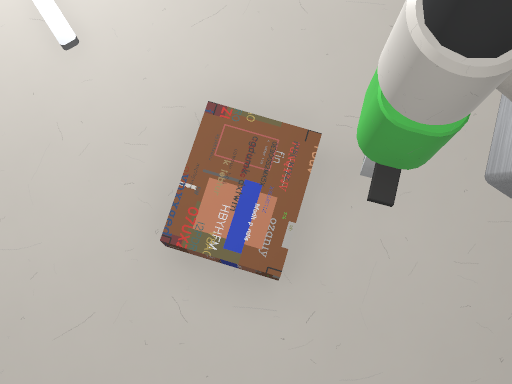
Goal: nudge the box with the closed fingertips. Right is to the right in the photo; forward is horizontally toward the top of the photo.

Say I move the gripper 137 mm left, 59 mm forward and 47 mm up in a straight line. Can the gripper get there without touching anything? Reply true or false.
false
